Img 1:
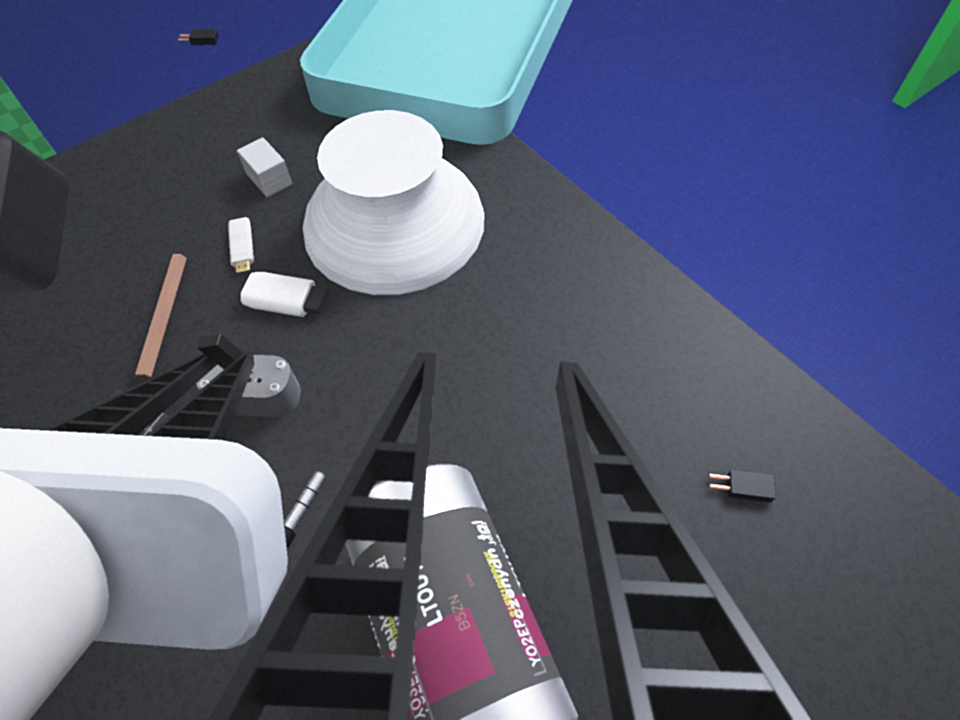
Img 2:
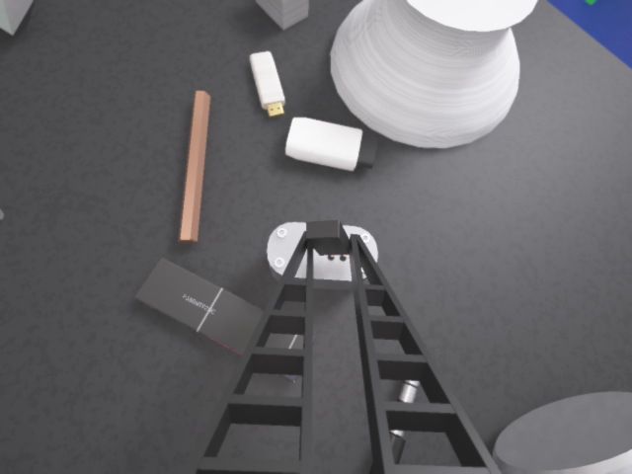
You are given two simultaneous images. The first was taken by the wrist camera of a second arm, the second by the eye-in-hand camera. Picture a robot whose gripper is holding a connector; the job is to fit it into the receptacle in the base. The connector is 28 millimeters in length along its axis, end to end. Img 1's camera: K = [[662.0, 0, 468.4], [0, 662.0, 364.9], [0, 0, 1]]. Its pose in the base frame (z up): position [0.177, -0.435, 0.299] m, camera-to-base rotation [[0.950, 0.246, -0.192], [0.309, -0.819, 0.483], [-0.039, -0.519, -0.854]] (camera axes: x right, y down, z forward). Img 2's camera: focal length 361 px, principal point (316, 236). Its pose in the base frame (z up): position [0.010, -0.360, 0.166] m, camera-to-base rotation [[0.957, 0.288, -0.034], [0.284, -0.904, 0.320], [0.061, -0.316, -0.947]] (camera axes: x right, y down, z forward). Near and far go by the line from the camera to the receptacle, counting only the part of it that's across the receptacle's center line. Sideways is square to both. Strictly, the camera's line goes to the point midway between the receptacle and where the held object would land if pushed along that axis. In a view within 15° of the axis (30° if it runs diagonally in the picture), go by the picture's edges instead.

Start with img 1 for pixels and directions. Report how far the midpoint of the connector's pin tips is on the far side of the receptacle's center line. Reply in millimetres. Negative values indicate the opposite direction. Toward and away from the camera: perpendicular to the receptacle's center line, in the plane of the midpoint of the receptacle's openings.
-1
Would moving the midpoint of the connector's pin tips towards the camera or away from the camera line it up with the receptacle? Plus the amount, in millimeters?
Away, 1 mm
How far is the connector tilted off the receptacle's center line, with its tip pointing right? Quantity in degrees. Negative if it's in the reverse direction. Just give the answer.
14
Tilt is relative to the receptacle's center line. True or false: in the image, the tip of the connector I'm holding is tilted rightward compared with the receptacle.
True
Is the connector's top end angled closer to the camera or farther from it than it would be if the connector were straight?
It's angled farther from the camera.
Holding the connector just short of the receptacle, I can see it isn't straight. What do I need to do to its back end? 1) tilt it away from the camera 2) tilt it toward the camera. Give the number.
2
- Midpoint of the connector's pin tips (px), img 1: (247, 372)
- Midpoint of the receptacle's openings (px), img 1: (253, 379)
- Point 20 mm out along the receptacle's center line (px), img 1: (240, 358)
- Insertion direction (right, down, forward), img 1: [0.04, 0.52, 0.85]
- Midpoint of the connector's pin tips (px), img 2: (339, 254)
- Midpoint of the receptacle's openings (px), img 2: (336, 257)
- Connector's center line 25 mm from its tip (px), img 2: (324, 232)
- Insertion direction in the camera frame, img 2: [-0.06, 0.32, 0.95]
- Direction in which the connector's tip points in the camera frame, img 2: [0.25, 0.33, 0.91]
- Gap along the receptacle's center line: 8 mm
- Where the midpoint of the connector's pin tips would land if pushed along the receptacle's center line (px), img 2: (336, 259)
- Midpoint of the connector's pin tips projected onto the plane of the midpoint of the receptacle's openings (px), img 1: (253, 381)
